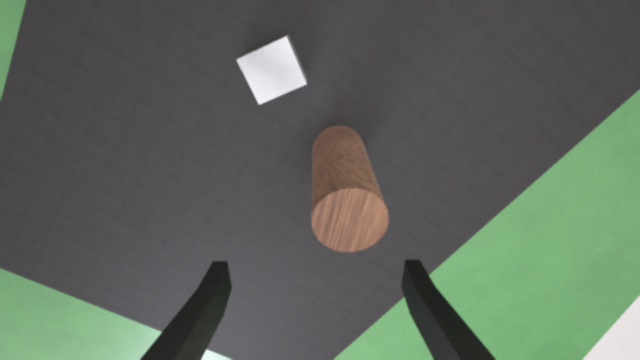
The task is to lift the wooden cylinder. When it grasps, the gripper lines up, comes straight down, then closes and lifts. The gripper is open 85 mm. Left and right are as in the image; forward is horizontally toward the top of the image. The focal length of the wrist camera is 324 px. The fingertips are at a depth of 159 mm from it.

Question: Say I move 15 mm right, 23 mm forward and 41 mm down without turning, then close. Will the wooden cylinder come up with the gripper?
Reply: Yes

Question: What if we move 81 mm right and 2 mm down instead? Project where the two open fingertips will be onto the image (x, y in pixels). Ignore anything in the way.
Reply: (393, 270) and (561, 268)

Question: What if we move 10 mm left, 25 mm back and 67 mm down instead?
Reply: (242, 233) and (362, 232)

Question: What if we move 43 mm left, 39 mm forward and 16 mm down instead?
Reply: (136, 191) and (315, 189)

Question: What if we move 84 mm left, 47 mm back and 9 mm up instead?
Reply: (78, 355) and (240, 353)

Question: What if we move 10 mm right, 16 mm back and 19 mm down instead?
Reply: (259, 271) and (409, 270)

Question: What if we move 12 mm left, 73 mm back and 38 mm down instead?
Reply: (239, 313) and (361, 312)
